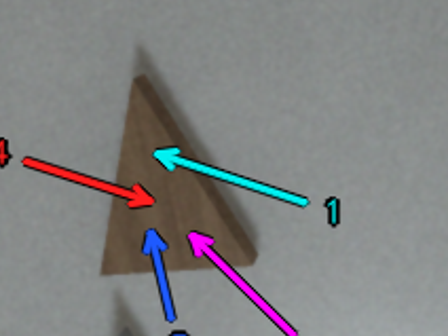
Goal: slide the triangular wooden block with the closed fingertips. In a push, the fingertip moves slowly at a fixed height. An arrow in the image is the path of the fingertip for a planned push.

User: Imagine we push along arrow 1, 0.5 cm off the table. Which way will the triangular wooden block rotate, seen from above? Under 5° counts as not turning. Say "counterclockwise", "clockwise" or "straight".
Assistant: counterclockwise
